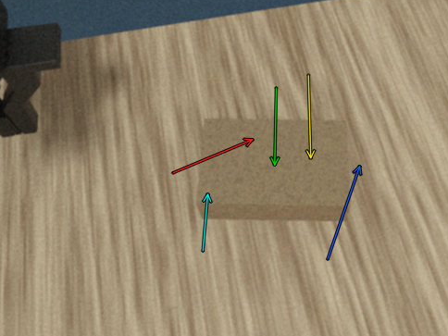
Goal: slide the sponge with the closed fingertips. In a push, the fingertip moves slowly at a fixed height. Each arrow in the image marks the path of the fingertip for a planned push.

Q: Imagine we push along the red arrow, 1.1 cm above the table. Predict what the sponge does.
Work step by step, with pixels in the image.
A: The push goes from (172, 172) to (252, 139).
In the image, it goes mostly right.
The center of mass is at (274, 169).
The push's line passes above the center of mass.
Pushing right, above the center of mass, turns it clockwise.
Answer: It slides, and turns clockwise by about 25° (seen from above).
